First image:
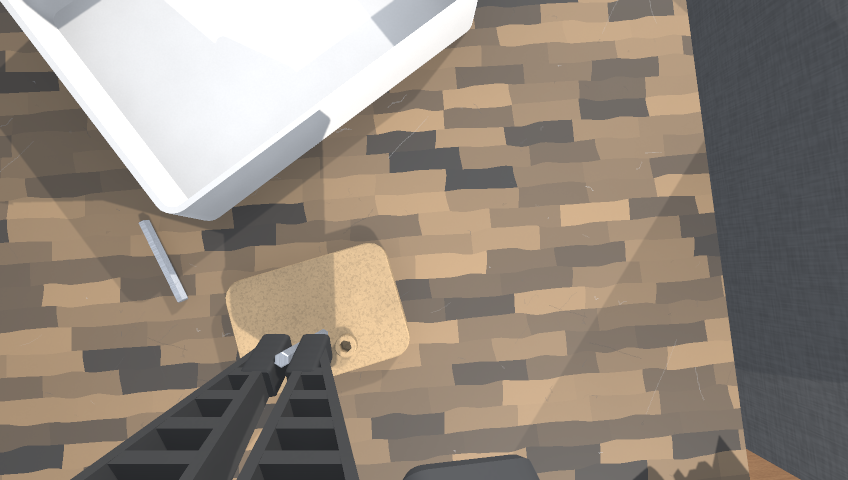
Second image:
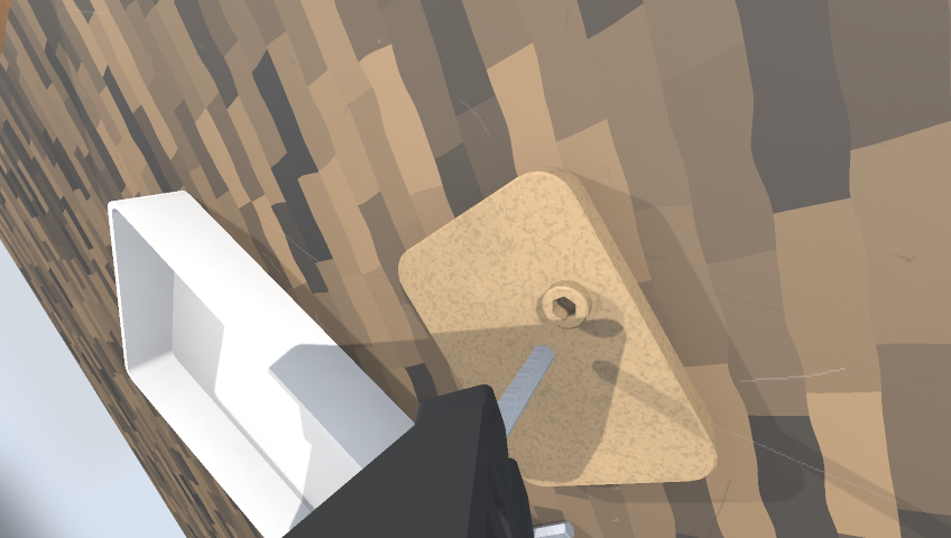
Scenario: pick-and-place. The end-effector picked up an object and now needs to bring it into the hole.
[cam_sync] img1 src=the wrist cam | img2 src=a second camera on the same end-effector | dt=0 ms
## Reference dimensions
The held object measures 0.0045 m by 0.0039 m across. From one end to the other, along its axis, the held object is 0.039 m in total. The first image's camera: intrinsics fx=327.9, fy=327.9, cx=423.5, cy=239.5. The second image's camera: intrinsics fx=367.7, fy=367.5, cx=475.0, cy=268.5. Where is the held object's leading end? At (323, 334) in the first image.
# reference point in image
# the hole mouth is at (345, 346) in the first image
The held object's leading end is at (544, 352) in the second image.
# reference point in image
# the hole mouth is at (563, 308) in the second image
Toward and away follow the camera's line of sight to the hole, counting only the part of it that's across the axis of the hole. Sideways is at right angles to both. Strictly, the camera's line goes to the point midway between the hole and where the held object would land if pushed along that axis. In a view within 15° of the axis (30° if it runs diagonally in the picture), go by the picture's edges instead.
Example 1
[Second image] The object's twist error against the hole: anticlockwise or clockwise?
The twist error is clockwise.

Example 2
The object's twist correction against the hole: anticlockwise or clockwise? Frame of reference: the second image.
The twist correction is anticlockwise.

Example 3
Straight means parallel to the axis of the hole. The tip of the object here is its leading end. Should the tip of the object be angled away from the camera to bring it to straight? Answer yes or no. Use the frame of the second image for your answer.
yes

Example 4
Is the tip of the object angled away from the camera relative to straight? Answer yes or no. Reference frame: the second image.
no

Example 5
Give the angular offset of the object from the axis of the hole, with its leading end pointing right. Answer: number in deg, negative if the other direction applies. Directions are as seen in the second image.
1

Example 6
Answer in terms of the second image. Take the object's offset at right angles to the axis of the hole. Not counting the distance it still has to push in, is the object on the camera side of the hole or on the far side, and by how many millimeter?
On the far side, 10.0 mm.
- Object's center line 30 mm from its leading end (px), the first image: (294, 352)
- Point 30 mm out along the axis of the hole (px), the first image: (325, 370)
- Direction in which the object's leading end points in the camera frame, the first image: [0.00, 0.10, 1.00]
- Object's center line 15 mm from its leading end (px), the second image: (513, 402)
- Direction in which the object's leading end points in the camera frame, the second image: [0.50, -0.37, 0.79]
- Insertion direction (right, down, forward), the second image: [0.48, -0.34, 0.81]
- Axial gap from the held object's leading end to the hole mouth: 1.8 mm
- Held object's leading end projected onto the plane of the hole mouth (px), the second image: (547, 348)
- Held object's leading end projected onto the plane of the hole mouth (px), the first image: (324, 333)

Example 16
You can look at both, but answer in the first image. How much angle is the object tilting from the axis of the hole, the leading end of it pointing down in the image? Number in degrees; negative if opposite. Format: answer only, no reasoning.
2

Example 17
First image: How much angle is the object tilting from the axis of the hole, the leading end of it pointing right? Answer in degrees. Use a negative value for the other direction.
1
